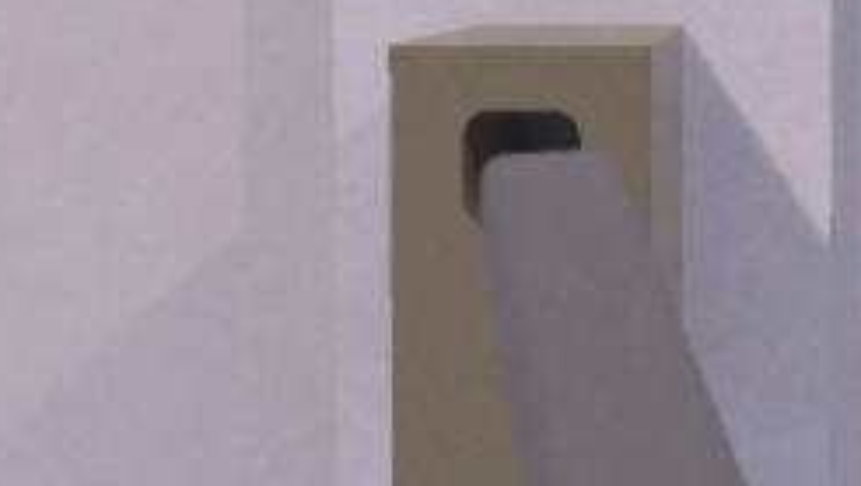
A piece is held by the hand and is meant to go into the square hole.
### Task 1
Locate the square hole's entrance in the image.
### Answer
[521, 168]
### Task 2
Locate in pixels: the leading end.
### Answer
[551, 217]
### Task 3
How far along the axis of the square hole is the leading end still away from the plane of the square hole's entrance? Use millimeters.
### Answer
Hard to tell when looking along the axis: about 34 to 51 mm. A look from the side would settle it.
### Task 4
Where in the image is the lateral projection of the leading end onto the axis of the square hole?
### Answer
[434, 236]
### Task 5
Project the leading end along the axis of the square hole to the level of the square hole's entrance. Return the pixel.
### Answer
[610, 154]
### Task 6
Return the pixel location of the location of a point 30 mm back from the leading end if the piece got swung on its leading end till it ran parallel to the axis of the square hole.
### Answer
[474, 300]
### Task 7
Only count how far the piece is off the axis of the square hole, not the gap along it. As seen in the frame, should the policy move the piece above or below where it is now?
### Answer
Below
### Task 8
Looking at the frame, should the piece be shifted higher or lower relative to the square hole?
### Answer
Lower
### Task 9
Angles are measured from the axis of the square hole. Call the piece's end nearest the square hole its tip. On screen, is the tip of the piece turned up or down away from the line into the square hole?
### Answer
up
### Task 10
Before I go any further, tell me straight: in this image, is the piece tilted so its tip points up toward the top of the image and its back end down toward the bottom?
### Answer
Yes
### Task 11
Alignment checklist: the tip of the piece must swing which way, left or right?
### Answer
right
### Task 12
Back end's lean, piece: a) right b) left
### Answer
a
